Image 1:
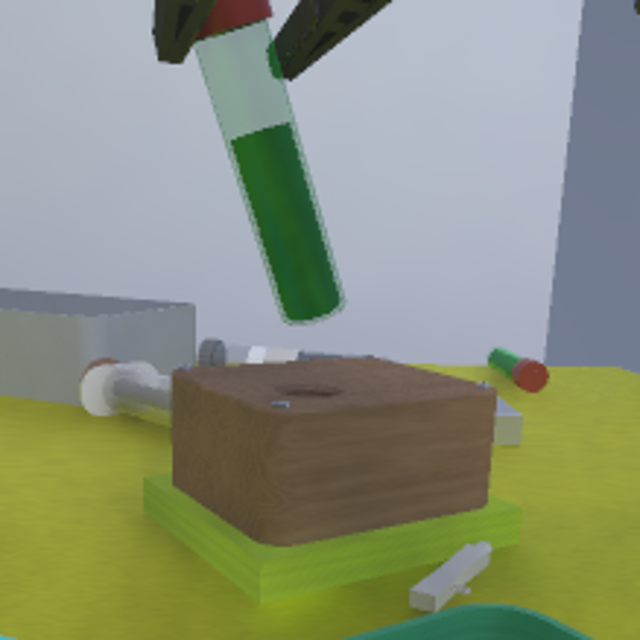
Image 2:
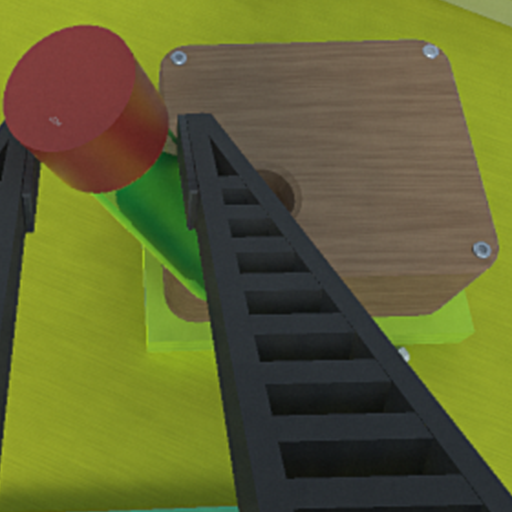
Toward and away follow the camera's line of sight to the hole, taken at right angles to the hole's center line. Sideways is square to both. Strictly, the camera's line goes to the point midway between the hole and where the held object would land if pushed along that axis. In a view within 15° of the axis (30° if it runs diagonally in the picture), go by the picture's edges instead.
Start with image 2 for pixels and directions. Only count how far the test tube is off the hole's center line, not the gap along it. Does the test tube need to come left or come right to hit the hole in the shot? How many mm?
Right, 3.8 mm

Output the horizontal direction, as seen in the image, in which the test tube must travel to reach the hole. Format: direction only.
right

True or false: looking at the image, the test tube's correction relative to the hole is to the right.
True

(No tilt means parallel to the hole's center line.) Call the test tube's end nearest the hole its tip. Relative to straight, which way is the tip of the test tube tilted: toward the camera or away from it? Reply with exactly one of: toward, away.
away

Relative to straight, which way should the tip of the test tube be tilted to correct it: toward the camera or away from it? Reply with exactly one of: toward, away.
toward

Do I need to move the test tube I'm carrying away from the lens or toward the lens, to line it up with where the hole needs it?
I need to move it away from the lens.

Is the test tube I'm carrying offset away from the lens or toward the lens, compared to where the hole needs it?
It's offset toward the lens.

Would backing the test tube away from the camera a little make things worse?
No

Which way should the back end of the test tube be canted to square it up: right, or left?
It should be canted right.

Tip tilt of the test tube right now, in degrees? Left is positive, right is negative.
-20°
